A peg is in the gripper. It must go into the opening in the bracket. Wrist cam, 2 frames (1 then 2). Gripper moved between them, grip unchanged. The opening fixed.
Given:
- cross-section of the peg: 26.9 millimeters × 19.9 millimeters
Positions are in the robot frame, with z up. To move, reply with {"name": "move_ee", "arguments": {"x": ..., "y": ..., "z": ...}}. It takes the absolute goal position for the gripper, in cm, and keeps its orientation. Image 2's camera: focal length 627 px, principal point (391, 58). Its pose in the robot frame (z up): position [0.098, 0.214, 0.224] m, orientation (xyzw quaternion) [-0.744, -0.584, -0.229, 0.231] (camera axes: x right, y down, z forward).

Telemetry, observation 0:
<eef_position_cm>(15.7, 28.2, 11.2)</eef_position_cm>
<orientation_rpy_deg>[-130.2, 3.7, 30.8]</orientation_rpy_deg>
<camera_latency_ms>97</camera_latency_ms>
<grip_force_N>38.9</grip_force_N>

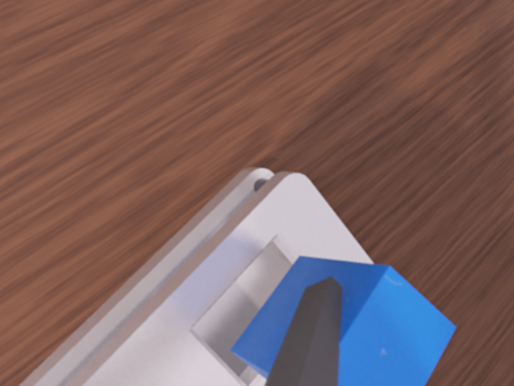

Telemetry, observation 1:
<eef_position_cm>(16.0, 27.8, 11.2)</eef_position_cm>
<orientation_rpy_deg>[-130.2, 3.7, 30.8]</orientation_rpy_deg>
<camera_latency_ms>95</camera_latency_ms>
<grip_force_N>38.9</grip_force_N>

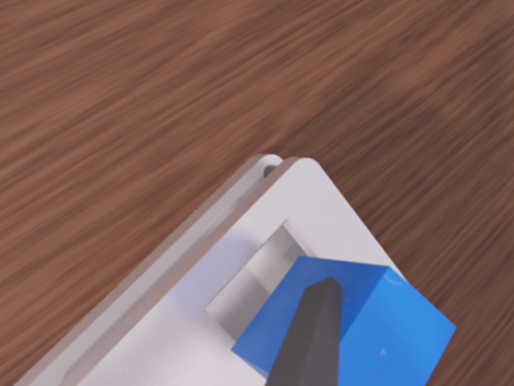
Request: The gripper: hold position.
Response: {"name": "move_ee", "arguments": {"x": 16.0, "y": 27.8, "z": 11.2}}
